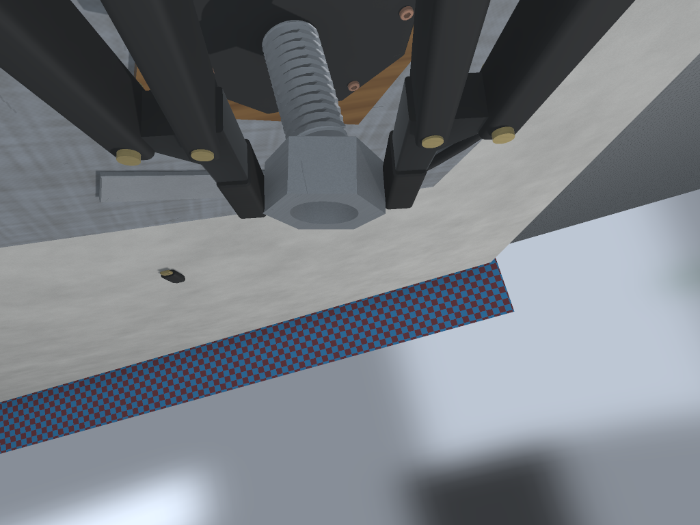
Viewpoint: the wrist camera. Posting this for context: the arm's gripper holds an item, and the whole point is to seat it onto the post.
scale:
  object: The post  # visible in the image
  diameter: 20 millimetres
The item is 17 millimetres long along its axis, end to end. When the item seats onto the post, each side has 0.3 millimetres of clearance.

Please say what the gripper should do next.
Tilt the item's tail end 15° right, pivoting on its leading end. Move the item 2 mm to the far side. Then push it straight on.
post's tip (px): (319, 145)
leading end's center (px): (324, 161)
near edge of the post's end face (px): (315, 131)
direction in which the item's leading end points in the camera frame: [0.00, -0.97, 0.22]
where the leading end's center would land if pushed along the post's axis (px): (319, 142)
